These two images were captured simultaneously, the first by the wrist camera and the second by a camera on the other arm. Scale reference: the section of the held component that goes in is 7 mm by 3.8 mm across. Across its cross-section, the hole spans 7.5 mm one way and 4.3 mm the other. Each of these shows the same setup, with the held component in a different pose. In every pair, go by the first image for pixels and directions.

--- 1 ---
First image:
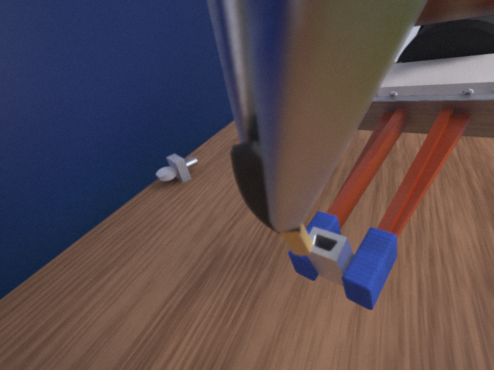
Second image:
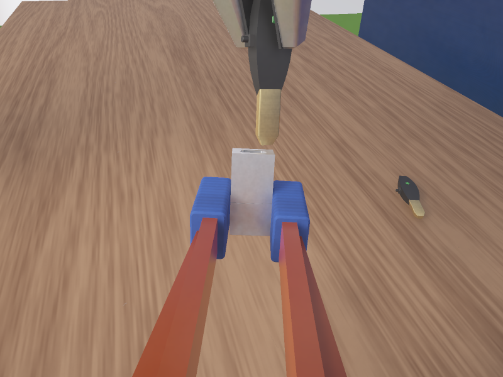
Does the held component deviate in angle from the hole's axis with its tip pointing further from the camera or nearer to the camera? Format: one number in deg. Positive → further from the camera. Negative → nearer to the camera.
0
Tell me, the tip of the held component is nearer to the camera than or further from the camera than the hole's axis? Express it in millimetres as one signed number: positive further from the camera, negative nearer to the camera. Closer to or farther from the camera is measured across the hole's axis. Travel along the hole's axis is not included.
-0.6
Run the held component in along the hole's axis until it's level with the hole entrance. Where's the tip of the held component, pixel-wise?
(305, 254)

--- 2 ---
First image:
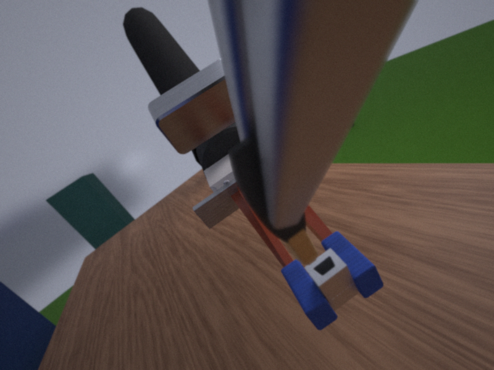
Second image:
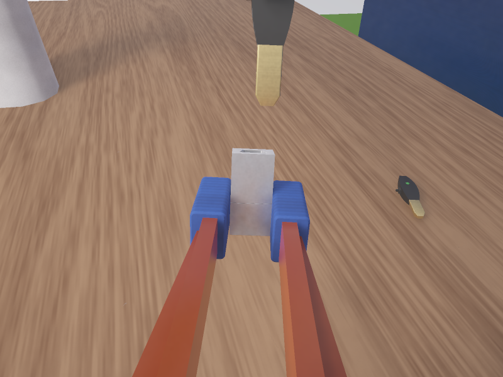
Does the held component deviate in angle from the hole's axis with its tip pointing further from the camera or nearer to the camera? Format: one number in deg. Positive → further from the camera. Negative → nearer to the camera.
-3
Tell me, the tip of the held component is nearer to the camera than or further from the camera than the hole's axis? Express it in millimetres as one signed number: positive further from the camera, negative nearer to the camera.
-3.1
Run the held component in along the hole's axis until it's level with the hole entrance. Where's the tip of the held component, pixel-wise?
(321, 277)

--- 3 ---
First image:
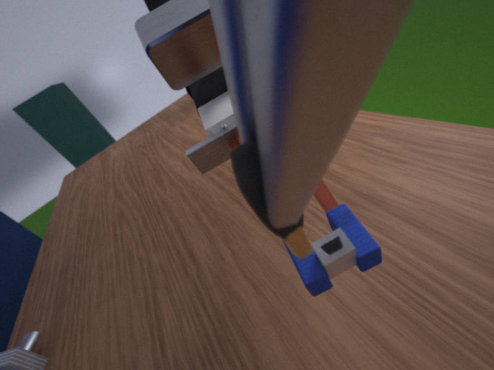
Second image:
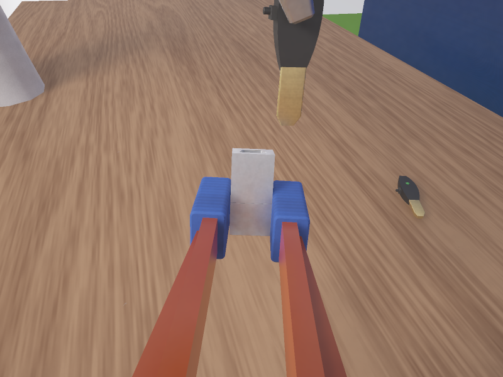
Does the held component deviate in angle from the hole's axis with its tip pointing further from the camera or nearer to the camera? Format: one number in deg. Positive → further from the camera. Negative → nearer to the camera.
-13
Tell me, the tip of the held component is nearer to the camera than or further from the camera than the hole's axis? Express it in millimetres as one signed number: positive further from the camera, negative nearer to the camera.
-1.9
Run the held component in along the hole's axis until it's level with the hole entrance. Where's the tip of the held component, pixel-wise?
(309, 259)

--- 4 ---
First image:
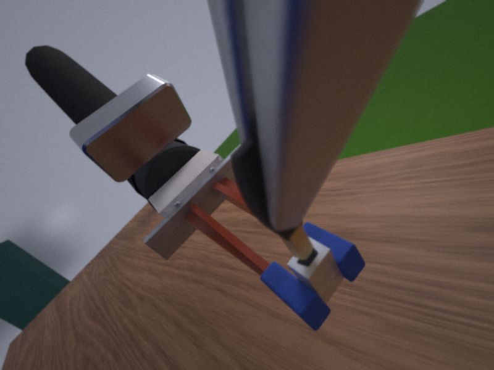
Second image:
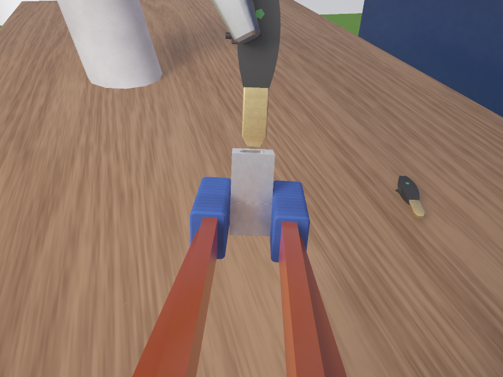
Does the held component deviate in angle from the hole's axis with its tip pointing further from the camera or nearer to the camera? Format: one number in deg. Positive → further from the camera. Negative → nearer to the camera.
0
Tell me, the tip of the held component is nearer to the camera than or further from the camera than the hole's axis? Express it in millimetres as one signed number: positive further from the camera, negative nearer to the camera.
0.0
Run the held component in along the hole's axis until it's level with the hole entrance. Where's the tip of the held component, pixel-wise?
(307, 256)

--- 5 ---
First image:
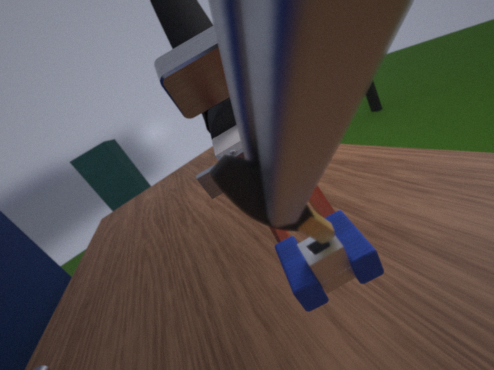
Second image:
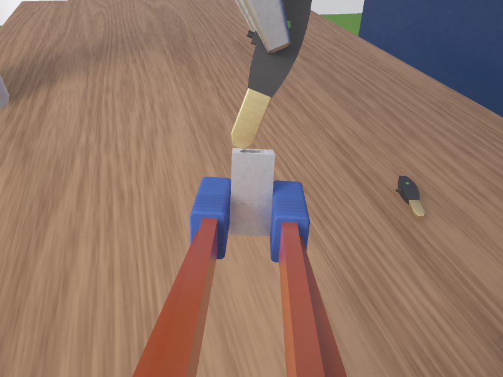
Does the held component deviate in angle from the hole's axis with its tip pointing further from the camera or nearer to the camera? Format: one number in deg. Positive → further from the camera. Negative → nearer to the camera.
3
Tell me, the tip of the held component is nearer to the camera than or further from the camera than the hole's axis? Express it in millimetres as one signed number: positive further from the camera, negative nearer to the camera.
0.7
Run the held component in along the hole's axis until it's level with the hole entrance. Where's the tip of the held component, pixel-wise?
(330, 238)
